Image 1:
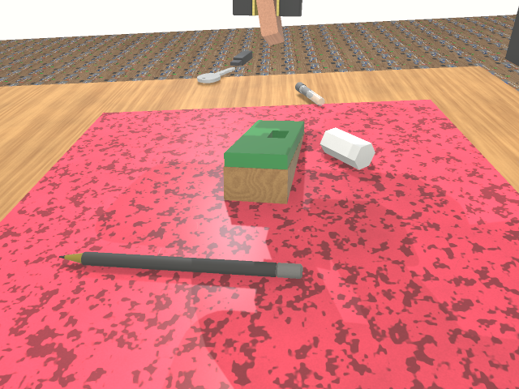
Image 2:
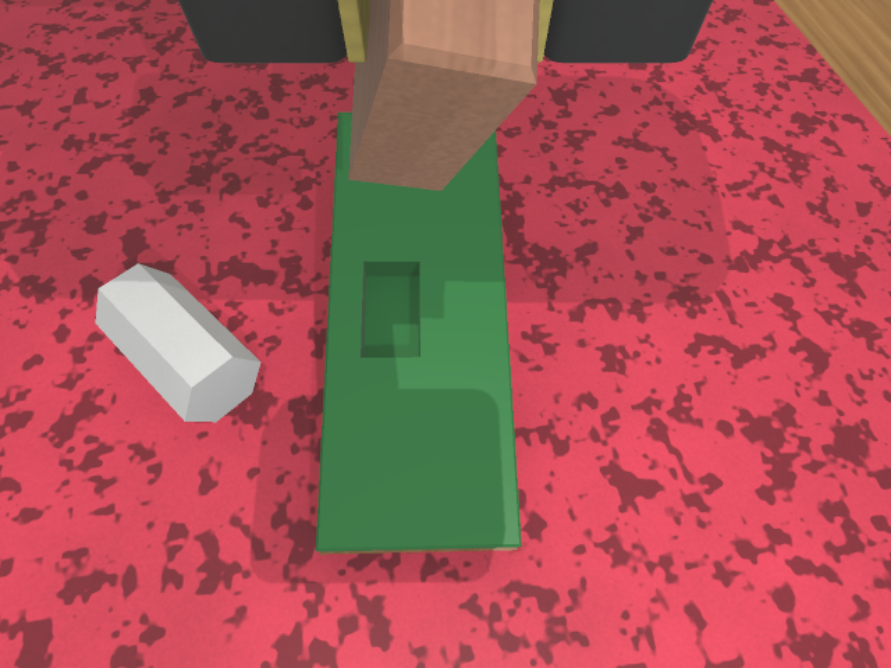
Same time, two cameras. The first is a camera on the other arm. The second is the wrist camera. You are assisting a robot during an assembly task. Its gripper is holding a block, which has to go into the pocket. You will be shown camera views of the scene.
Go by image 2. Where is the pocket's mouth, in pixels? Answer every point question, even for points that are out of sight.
(391, 307)

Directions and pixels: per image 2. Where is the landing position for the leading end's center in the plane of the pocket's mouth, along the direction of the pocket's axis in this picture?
(407, 308)

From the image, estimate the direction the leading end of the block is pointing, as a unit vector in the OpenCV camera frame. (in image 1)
[0.15, 0.99, 0.02]

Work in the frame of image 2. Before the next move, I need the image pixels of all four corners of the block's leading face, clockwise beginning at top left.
(364, 13), (441, 28), (433, 185), (355, 175)

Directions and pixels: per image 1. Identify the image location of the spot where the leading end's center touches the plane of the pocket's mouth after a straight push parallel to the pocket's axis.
(273, 134)

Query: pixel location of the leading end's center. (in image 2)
(399, 100)

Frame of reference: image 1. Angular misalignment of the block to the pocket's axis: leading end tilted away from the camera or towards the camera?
towards

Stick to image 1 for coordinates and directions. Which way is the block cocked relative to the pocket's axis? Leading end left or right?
right

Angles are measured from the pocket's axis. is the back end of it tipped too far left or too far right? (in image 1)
left

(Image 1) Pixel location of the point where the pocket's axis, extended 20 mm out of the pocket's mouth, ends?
(278, 106)

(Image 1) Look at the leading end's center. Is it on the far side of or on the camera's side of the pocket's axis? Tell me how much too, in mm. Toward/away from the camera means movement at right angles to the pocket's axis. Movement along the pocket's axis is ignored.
far side, 0.7 mm

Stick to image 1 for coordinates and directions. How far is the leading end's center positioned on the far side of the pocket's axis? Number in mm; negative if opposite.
0.7

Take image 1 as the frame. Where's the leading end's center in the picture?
(273, 39)

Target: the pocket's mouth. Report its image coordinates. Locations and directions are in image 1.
(278, 134)

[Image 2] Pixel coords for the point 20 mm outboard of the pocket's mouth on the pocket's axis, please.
(386, 267)

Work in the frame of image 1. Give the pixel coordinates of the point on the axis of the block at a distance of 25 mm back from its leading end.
(267, 2)
